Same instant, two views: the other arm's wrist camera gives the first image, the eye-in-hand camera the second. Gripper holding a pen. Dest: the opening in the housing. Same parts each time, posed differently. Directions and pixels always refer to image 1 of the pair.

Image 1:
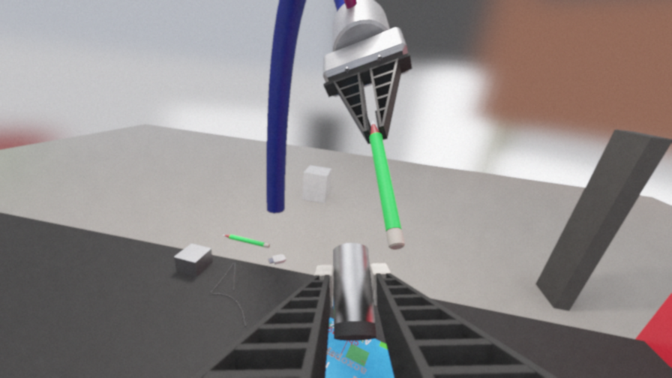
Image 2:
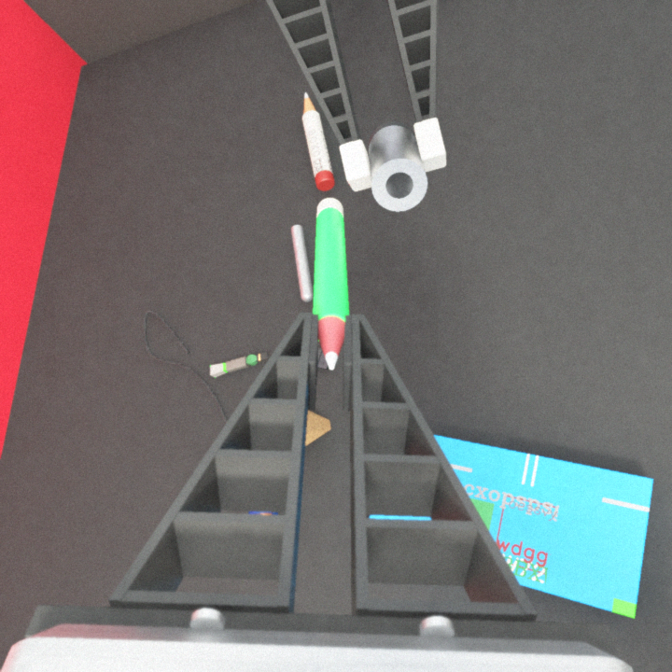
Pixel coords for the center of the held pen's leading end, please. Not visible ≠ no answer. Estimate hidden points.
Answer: (397, 247)

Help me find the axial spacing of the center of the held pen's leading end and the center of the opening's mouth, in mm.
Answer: 1.8 mm

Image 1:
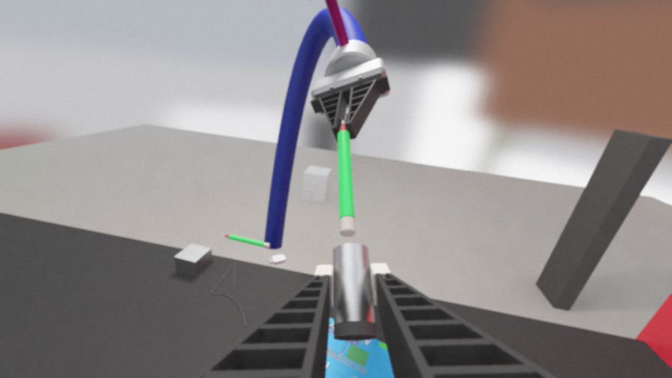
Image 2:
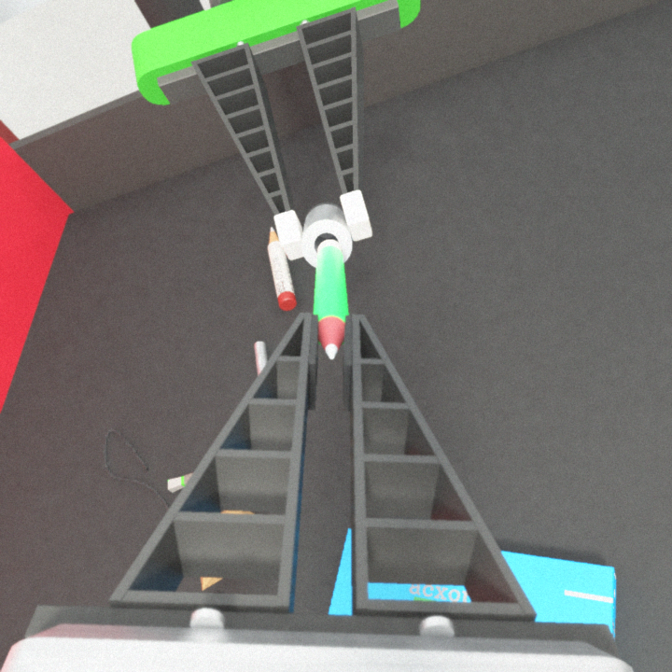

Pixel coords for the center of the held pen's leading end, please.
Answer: (347, 234)

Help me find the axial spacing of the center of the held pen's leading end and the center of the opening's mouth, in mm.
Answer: 11.6 mm

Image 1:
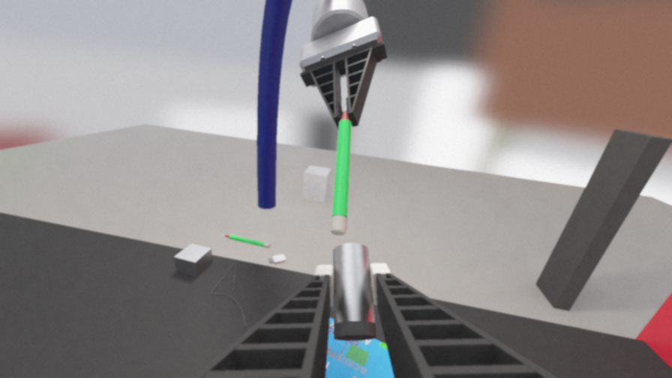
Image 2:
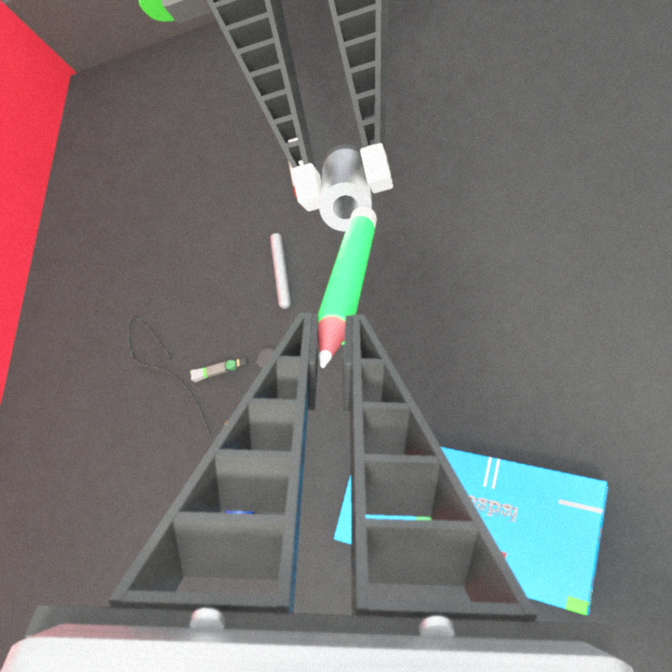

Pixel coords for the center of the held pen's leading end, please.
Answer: (338, 233)

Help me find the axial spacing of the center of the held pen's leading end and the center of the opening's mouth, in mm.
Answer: 12.8 mm

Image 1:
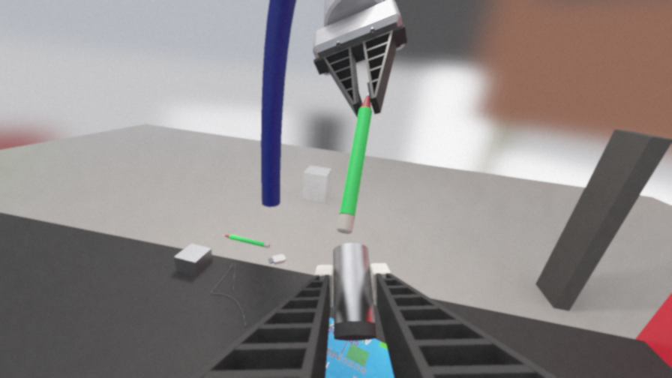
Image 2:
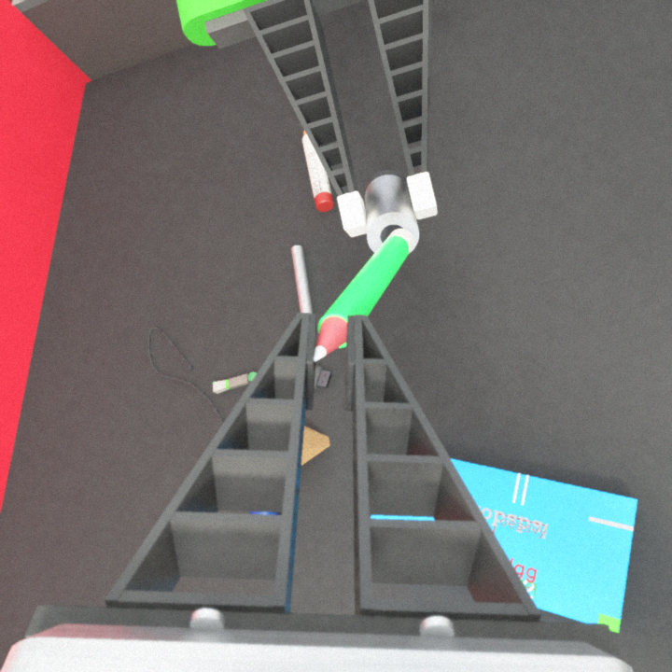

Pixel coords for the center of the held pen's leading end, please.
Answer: (344, 232)

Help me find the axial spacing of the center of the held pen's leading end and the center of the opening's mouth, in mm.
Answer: 11.5 mm

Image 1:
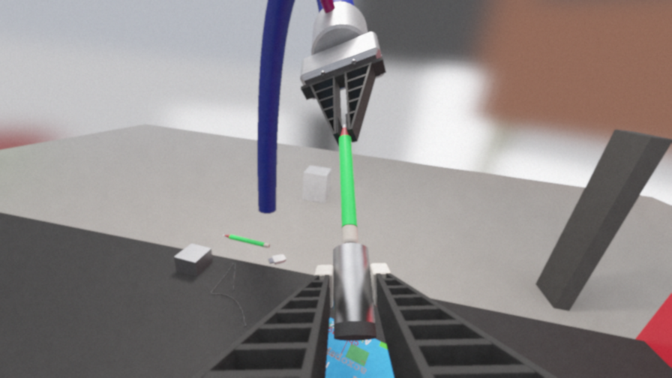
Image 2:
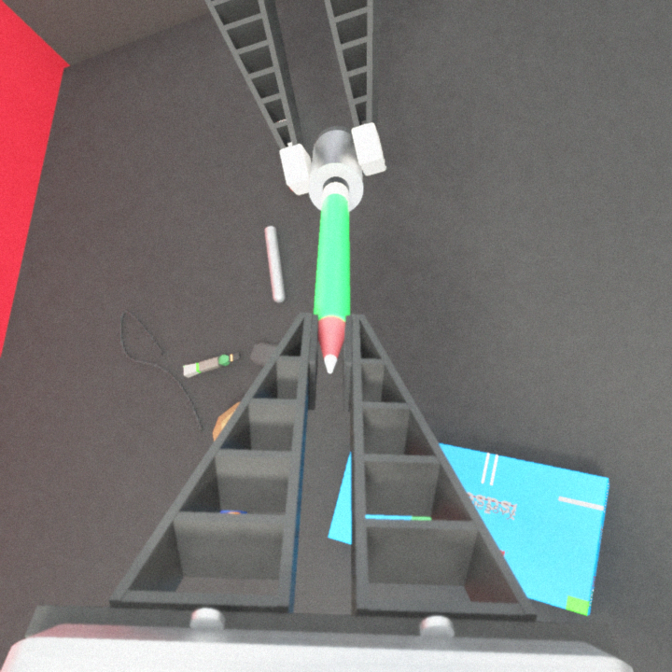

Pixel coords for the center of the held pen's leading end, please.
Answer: (350, 243)

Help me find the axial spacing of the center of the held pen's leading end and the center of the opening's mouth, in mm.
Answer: 4.7 mm

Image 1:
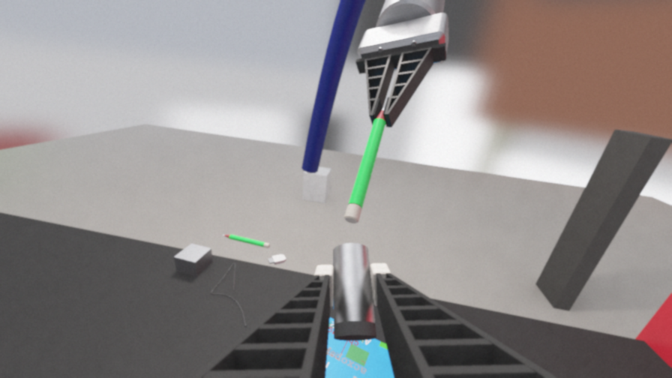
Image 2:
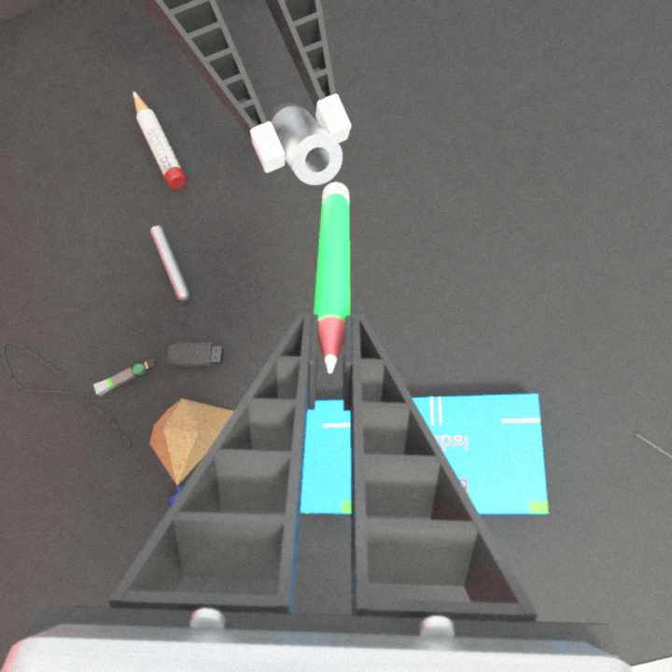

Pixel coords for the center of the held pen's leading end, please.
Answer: (351, 220)

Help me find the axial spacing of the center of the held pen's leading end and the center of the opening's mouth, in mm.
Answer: 24.4 mm
